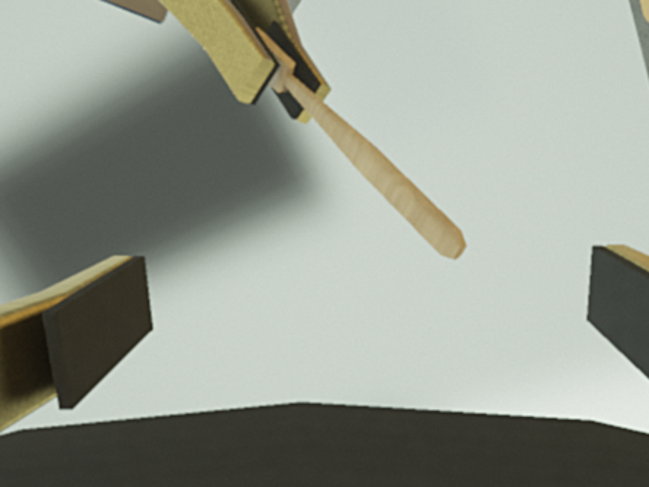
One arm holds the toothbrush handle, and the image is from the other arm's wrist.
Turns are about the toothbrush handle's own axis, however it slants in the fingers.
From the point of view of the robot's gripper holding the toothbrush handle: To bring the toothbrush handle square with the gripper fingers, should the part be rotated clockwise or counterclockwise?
counterclockwise
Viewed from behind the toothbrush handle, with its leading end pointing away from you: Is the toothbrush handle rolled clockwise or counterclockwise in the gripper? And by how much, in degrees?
clockwise, 18°
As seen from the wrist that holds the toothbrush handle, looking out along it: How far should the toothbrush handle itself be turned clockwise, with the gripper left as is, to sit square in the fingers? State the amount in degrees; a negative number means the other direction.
-18
